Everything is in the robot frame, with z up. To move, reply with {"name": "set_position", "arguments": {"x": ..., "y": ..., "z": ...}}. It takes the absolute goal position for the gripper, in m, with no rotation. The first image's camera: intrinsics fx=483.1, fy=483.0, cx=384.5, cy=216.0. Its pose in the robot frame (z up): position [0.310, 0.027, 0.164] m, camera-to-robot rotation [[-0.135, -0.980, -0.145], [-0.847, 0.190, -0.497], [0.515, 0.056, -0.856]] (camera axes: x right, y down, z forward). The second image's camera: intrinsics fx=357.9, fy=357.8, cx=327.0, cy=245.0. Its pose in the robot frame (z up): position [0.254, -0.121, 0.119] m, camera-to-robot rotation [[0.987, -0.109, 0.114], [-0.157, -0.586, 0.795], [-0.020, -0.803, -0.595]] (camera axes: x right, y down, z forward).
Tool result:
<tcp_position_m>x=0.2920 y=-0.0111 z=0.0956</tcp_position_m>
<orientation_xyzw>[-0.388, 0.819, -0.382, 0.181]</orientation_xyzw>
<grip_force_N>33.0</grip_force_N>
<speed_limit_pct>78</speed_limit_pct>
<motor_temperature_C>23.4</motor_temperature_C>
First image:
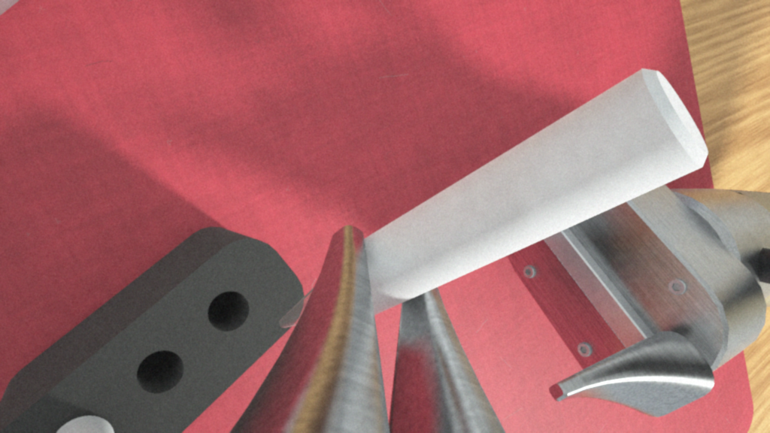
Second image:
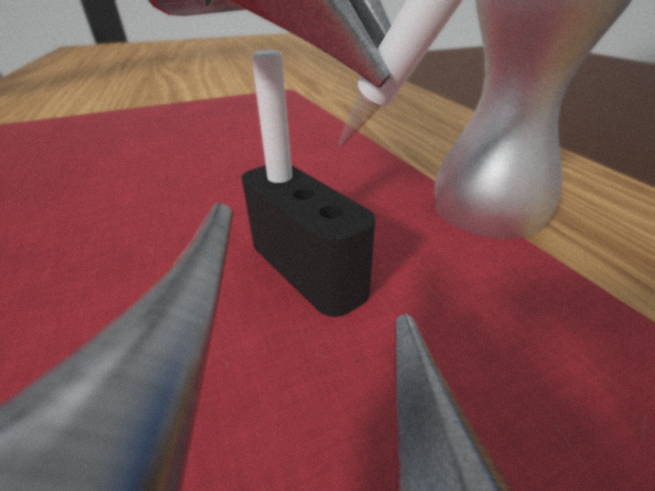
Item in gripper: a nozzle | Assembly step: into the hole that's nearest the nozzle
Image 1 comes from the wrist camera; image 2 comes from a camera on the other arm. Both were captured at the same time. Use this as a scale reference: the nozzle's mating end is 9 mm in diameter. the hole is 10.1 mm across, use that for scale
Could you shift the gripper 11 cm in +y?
{"name": "set_position", "arguments": {"x": 0.2920, "y": 0.0989, "z": 0.0956}}
